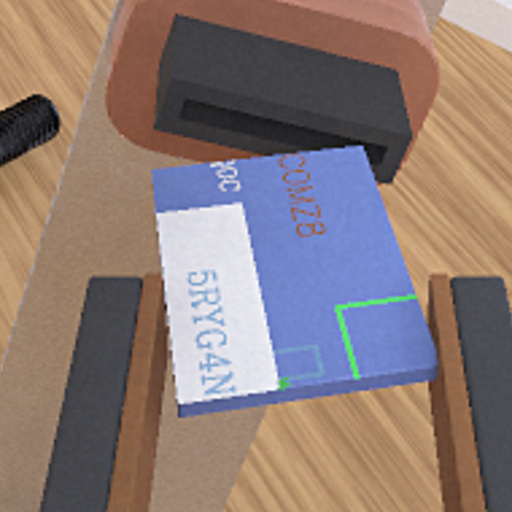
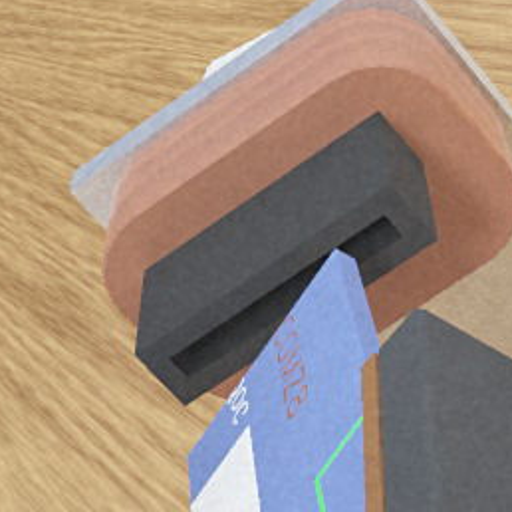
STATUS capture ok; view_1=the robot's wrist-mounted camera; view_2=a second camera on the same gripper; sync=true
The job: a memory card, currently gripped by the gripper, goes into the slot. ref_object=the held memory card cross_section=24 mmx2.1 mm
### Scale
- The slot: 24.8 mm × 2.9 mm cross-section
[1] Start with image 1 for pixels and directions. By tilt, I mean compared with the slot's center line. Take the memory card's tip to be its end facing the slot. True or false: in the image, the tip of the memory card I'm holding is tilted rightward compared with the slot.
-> False
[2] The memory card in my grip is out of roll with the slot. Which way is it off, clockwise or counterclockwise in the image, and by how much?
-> Counterclockwise, by 19°.
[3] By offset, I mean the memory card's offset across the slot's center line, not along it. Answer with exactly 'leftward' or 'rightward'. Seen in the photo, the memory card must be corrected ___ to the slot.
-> rightward
